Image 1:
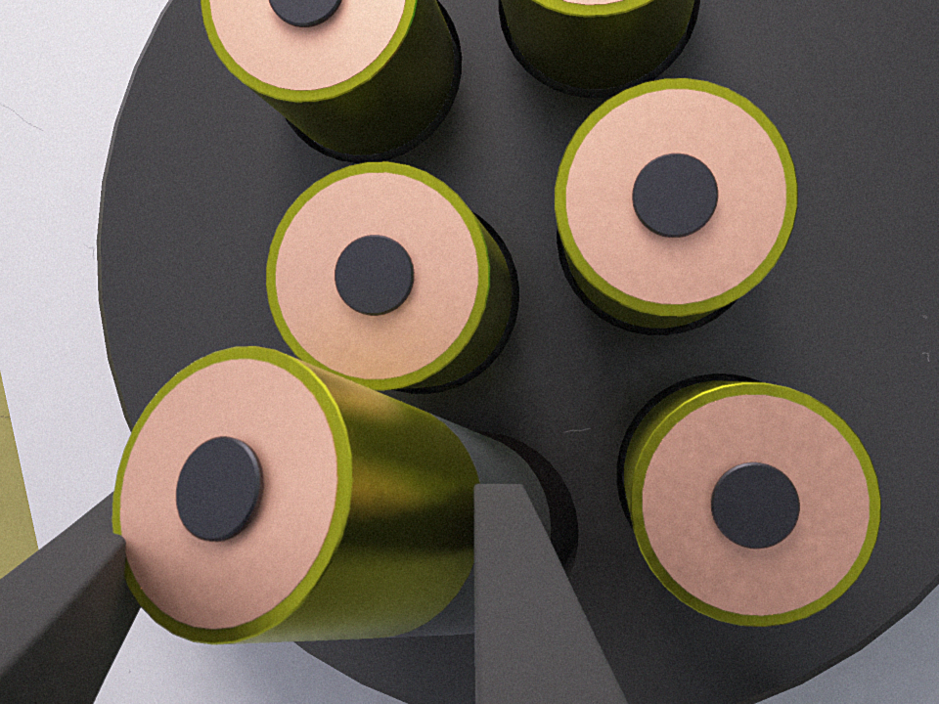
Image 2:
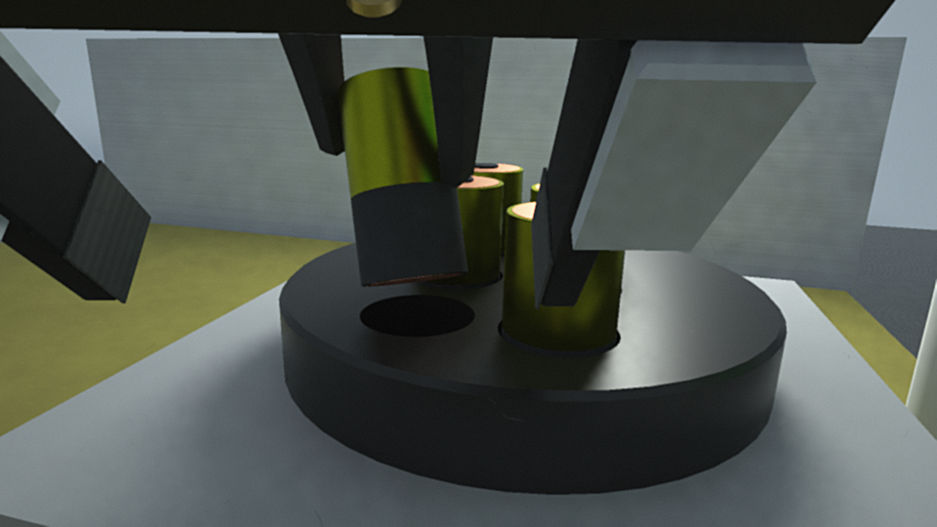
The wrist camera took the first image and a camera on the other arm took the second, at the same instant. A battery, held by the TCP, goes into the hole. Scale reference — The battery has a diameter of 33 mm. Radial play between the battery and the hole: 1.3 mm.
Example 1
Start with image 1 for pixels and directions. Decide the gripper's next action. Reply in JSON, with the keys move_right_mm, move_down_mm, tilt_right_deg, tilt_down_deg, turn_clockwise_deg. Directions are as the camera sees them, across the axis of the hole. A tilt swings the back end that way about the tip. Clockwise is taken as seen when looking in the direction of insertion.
{"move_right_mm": 2.0, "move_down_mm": 1.5, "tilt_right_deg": 17, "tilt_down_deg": 13, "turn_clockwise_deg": 0}
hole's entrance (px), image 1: (478, 531)
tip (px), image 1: (458, 531)
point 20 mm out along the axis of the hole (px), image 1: (461, 552)
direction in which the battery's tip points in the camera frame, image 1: [0.42, 0.24, 0.87]
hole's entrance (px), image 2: (417, 313)
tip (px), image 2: (415, 280)
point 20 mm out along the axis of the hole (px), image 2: (417, 251)
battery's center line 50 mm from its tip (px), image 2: (395, 121)
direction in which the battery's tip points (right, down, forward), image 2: [0.13, 0.99, -0.06]
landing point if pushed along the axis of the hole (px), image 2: (415, 311)
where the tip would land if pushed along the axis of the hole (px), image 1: (467, 522)

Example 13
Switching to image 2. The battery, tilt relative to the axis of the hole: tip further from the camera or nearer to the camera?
nearer

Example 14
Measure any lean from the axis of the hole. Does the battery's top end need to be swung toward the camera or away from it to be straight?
The top end needs to be swung toward the camera.
